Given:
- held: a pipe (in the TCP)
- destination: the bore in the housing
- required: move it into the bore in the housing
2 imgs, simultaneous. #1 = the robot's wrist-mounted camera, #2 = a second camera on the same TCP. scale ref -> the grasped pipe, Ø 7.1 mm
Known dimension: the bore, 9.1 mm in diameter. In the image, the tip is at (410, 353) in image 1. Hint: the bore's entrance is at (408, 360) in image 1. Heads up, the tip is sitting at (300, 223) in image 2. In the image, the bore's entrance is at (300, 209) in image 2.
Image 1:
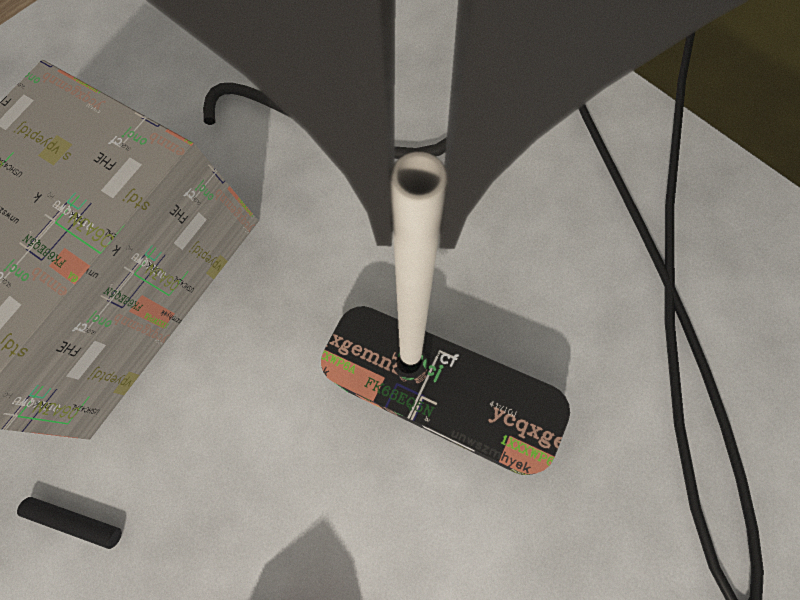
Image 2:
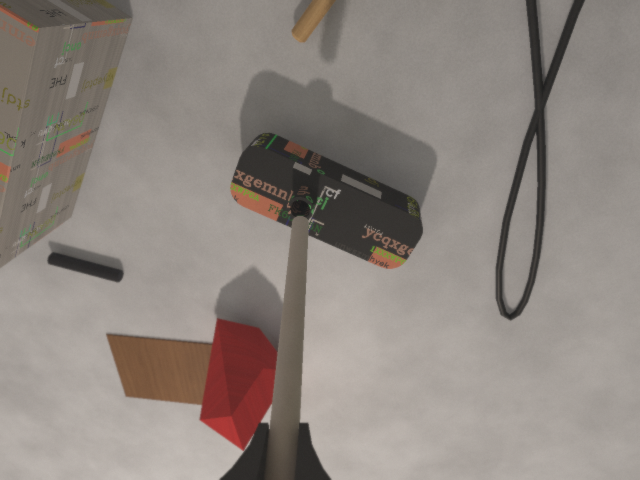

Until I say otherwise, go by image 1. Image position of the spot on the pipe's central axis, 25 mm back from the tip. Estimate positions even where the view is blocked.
(411, 336)

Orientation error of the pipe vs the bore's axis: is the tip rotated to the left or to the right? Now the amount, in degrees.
7° left

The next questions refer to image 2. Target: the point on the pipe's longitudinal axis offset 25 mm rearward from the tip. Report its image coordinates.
(297, 256)

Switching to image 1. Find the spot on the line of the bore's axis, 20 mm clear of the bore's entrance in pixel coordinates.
(401, 346)

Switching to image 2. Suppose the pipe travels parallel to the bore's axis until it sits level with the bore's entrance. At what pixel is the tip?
(305, 210)

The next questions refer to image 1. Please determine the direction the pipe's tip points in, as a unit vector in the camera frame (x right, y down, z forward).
[0.00, 0.30, 0.96]

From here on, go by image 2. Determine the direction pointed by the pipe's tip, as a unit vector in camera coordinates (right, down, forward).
[0.00, -0.52, 0.85]

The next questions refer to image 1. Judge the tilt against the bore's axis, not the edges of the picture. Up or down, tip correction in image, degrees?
Down 2°

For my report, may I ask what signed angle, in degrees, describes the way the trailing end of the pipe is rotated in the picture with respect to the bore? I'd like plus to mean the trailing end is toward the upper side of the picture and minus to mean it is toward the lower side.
-2°

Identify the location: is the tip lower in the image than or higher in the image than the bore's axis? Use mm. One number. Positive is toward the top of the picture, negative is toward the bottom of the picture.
-0.5

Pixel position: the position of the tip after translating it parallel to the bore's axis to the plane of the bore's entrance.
(415, 362)

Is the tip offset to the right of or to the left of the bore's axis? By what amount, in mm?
2.2 mm right

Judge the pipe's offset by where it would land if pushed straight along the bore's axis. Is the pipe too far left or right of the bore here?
right

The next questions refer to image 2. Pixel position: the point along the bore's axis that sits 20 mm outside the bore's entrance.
(291, 230)
